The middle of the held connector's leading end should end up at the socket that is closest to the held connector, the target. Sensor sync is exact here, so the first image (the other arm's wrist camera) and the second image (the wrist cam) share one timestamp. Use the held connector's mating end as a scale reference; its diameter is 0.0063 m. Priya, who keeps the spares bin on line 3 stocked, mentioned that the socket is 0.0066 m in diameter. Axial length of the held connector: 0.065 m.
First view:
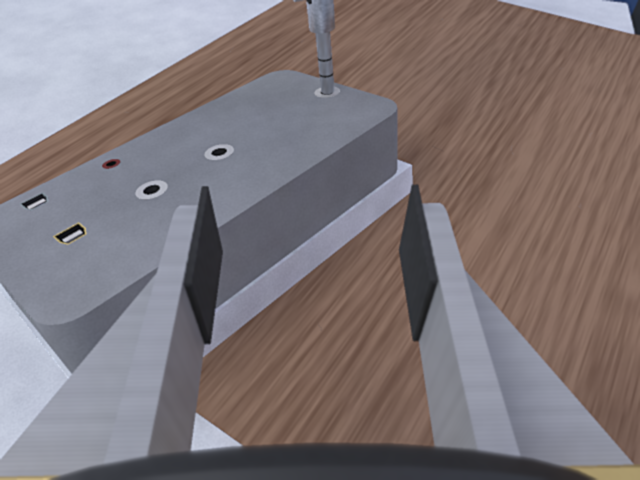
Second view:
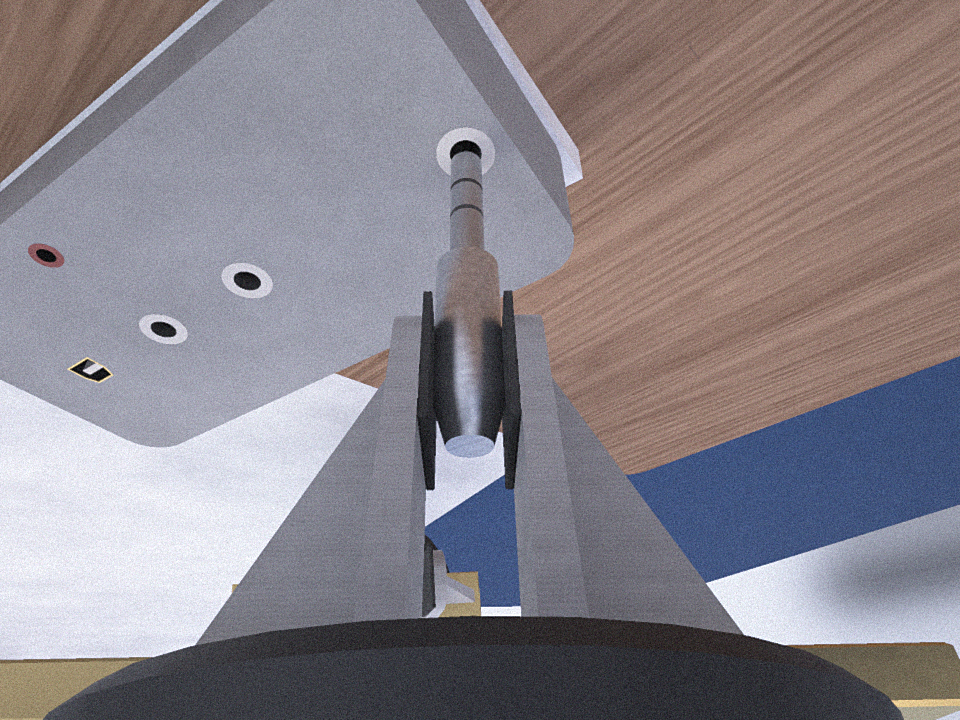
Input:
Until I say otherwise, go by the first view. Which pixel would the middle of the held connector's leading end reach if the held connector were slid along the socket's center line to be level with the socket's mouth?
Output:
(328, 93)

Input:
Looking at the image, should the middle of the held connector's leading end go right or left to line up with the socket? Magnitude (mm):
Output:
0 mm

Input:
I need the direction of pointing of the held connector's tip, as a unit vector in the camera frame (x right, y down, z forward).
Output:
[0.09, 0.72, 0.69]

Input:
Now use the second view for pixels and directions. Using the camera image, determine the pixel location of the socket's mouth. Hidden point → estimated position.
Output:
(465, 154)

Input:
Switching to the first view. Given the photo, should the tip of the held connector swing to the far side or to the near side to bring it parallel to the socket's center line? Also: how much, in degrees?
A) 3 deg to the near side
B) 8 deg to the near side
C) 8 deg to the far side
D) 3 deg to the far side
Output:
A

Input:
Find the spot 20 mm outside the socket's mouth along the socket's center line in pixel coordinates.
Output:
(322, 49)

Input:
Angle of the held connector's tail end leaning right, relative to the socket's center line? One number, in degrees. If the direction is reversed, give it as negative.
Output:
1

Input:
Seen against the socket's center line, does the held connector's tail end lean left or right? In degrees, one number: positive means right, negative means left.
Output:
1

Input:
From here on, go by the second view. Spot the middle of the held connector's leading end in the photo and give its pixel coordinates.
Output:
(466, 161)

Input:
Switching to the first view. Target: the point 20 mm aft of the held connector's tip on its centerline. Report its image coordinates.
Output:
(324, 50)

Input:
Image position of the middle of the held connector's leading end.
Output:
(328, 92)

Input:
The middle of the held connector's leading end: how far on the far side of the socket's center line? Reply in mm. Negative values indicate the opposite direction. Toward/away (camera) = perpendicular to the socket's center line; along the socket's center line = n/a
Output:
-2

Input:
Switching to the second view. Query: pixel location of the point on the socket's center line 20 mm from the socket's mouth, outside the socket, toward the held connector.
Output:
(466, 217)

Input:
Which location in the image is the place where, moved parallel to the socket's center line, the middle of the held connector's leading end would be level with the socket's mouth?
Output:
(466, 160)

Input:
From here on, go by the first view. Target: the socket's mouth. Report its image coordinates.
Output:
(327, 91)
